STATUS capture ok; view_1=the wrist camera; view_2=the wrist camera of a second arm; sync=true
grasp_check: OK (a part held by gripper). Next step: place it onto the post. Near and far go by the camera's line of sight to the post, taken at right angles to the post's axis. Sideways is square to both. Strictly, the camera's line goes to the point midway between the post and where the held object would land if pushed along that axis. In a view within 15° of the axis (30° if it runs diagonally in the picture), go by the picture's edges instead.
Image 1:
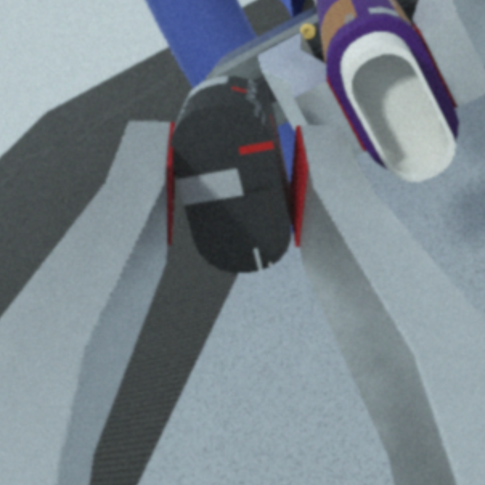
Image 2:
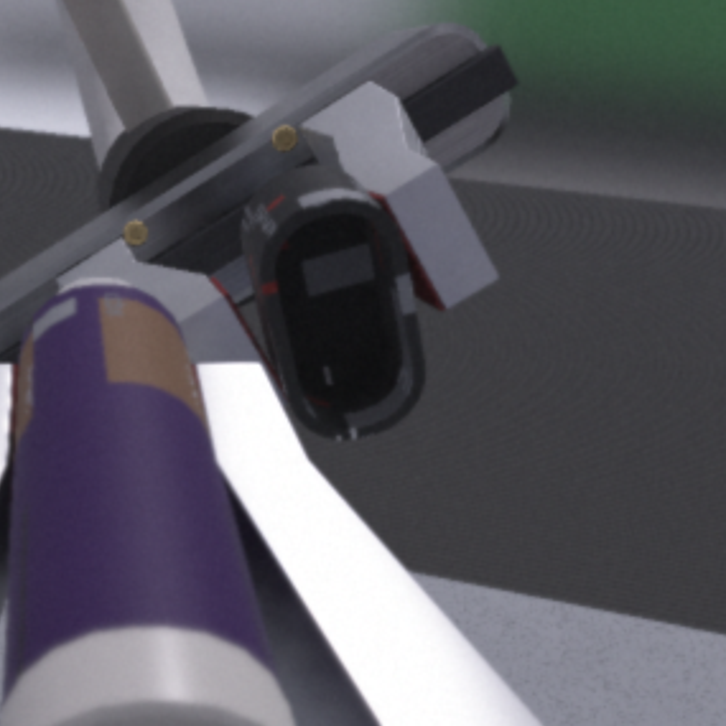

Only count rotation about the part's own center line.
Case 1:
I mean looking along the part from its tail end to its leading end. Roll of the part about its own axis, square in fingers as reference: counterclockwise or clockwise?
Counterclockwise

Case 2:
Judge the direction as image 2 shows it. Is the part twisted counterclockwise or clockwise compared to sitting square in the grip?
Clockwise
